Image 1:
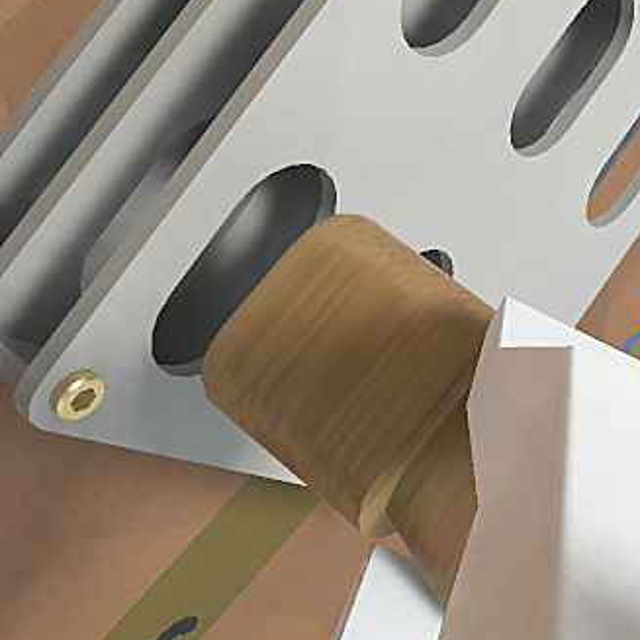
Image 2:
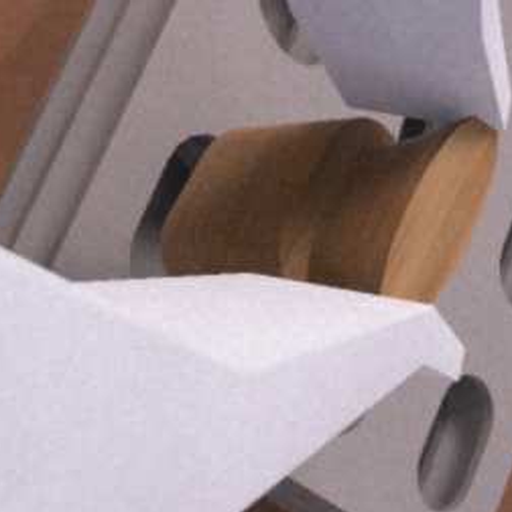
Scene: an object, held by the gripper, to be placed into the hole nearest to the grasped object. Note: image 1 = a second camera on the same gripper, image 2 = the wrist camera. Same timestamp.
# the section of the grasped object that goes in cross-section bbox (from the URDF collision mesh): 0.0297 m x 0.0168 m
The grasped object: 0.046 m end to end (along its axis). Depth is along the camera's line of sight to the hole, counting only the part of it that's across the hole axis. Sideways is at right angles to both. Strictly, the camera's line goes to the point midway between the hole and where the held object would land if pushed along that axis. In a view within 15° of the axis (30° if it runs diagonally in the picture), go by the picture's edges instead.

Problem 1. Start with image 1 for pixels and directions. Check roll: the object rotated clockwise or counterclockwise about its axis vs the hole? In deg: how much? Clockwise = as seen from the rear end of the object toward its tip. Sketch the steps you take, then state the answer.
Across its tip, its midline runs from [214, 394] to [361, 220]
Matched to the hole, that would run from [219, 396] to [356, 217]
So it's rolled about 5° clockwise
=> Clockwise, 5°

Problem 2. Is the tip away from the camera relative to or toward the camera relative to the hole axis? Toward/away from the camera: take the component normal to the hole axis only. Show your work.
Image 1: tip at [288, 306], hole at [248, 271]
Image 2: tip at [223, 220], hole at [199, 233]
Let g be the gap along the axis, d the offset away from image 1's camera, and s the offset downward in image 1
s ≈ 0.5 mm
In image 1 it looks 6.5 mm out along the axis: 0.81 g + 0.58 d = 6.5
In image 2 it looks -1.9 mm across the axis (down is positive): 0.68 d + 0.73 s = -1.9
Solving: g = 10.4 mm, d = -3.3 mm
=> Toward

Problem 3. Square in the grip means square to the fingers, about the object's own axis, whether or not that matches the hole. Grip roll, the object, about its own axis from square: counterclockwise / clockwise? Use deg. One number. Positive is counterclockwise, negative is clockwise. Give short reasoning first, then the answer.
Across its tip, its midline runs from [214, 394] to [361, 220]
Square in the fingers, that would run from [240, 398] to [338, 210]
So it's rolled about 21° clockwise
=> -21
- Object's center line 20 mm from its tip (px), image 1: [400, 394]
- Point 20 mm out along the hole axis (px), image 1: [356, 351]
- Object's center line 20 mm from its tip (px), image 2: [308, 220]
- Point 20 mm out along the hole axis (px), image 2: [279, 232]
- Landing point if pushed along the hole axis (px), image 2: [183, 221]
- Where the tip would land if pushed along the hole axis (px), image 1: [233, 264]

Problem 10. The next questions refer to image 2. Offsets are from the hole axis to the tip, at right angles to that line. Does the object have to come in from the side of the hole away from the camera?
No

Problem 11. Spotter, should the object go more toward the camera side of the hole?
No
